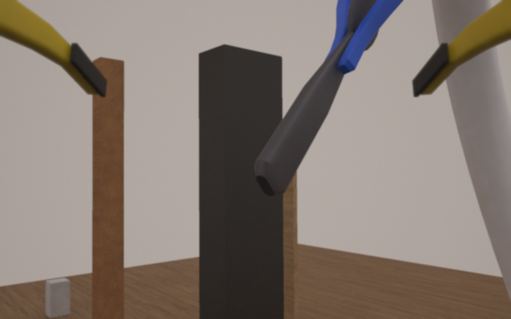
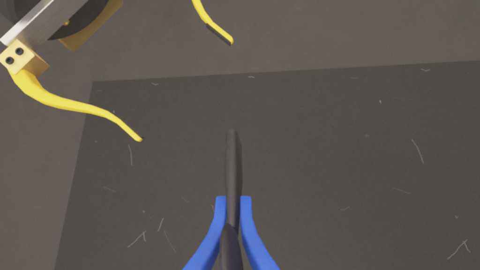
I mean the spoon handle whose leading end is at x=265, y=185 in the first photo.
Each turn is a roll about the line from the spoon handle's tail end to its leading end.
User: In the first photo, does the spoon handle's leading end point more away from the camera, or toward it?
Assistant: toward
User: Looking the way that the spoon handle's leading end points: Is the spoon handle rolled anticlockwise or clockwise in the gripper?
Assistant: anticlockwise
